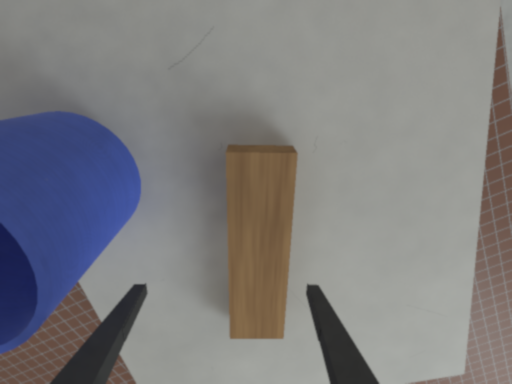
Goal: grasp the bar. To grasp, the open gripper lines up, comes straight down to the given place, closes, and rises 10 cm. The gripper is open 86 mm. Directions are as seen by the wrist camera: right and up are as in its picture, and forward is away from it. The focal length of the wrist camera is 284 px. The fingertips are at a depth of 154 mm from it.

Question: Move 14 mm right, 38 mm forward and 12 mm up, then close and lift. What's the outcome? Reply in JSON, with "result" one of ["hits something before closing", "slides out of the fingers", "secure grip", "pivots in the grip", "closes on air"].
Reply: {"result": "secure grip"}

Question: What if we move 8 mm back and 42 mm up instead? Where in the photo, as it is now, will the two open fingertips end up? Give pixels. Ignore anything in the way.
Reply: (141, 211) and (309, 213)

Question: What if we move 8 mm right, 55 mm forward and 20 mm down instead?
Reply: (186, 289) and (303, 290)

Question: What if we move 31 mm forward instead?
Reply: (166, 272) and (298, 272)

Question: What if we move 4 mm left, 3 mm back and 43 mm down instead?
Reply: (137, 370) and (299, 369)

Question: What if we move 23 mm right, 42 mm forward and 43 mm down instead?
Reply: (204, 330) and (328, 329)

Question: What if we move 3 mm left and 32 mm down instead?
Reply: (141, 347) and (300, 346)

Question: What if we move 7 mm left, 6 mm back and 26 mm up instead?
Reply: (129, 242) and (295, 243)
